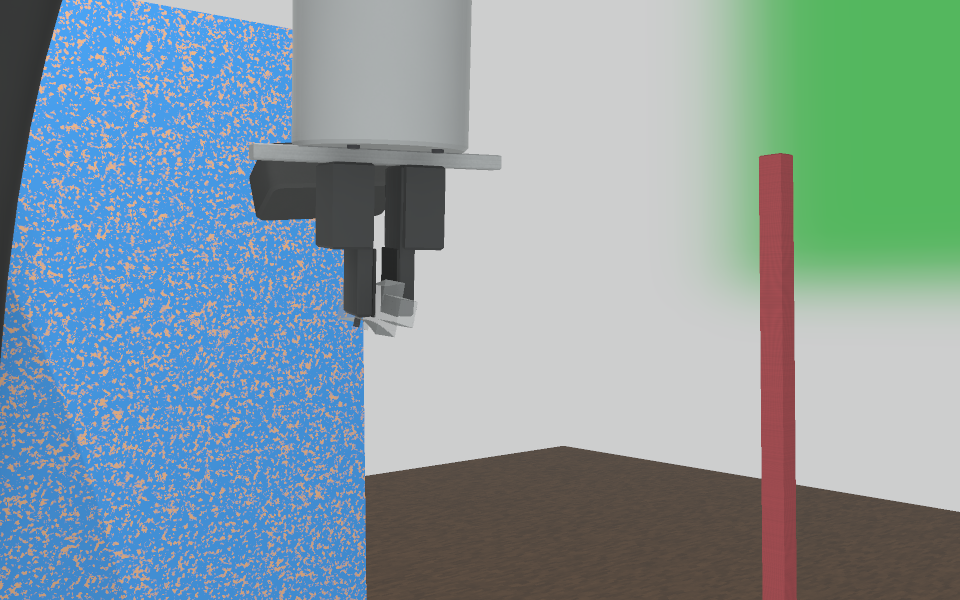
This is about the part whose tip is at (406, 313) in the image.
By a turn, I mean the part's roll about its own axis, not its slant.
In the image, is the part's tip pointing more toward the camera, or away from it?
Toward
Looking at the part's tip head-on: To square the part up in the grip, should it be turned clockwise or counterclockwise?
Counterclockwise
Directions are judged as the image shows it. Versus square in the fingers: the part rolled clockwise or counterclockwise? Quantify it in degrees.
Clockwise, 10 degrees
